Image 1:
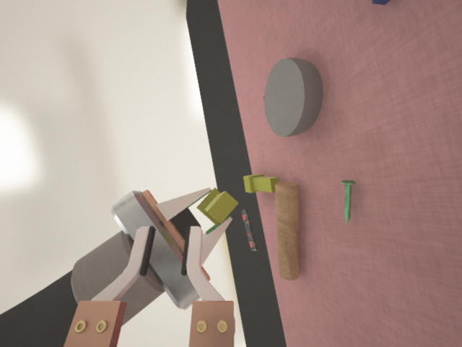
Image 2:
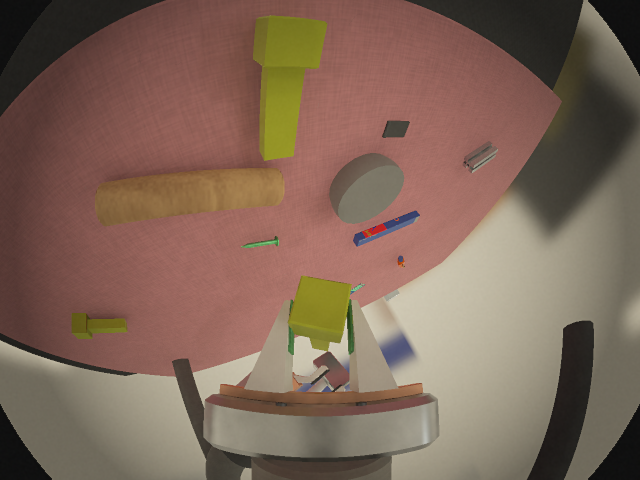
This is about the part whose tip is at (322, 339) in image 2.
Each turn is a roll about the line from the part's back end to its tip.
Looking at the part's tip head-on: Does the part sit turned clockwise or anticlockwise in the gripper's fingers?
Anticlockwise
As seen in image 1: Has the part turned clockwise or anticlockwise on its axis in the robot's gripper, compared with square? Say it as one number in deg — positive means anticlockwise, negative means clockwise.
12
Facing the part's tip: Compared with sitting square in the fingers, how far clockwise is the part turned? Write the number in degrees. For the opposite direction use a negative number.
-12
